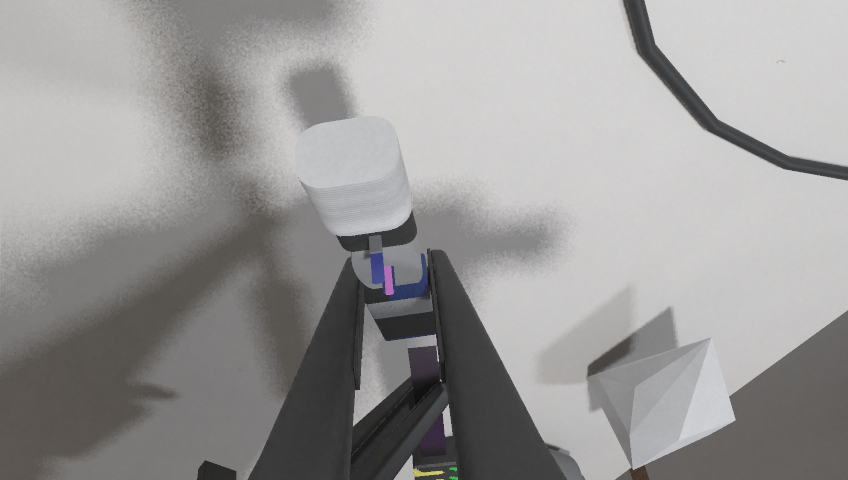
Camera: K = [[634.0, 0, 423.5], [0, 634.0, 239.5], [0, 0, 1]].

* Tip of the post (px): [421, 341]
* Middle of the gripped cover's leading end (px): [410, 318]
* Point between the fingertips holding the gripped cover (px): [396, 259]
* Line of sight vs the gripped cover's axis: 21 deg
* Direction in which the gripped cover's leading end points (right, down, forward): [0.11, 0.45, 0.89]
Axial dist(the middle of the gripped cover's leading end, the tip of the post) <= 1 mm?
No
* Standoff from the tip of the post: 8.2 mm
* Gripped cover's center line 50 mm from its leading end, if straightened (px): [386, 131]
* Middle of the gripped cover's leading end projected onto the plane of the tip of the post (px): [413, 342]
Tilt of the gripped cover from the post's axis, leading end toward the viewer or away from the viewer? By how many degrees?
Away, 23 deg
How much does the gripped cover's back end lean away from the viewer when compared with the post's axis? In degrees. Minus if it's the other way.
-23
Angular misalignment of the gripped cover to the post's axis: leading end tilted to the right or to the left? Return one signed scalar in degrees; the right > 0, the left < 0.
+5
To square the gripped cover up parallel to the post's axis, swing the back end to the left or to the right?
Right
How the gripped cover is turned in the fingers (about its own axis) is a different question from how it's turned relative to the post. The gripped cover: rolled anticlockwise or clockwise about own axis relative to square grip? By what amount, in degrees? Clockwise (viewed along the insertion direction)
Anticlockwise, 2 deg
